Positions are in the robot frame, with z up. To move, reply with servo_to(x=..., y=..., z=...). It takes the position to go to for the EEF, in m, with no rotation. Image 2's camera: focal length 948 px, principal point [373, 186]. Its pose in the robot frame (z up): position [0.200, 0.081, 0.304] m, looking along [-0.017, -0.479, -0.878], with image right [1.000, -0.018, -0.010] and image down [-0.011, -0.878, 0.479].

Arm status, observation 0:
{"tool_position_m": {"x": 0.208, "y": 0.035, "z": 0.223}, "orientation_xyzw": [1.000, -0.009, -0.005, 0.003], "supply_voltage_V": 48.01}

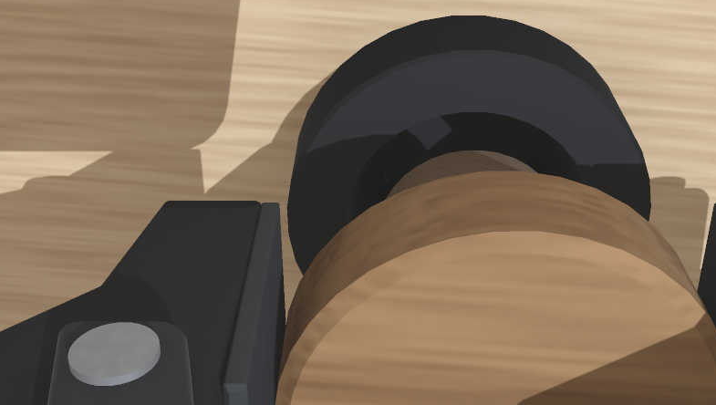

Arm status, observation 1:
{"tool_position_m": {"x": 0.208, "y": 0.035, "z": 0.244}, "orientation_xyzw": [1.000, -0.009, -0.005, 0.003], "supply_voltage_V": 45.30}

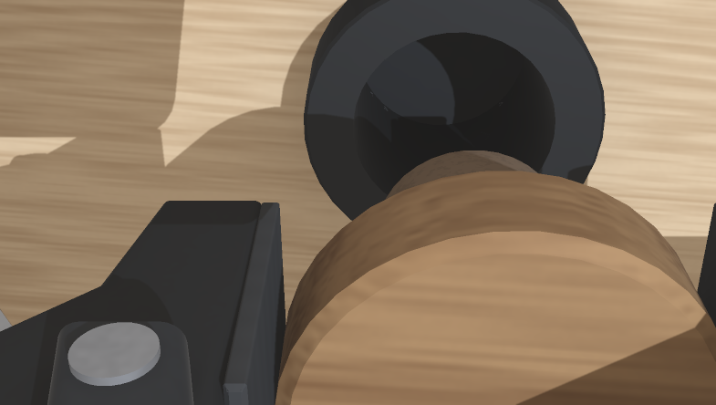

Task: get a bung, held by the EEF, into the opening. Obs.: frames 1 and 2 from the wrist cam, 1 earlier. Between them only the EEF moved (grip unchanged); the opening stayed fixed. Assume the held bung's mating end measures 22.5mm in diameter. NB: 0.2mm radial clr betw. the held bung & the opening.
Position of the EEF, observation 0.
{"x": 0.208, "y": 0.035, "z": 0.223}
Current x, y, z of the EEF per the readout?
{"x": 0.208, "y": 0.035, "z": 0.244}
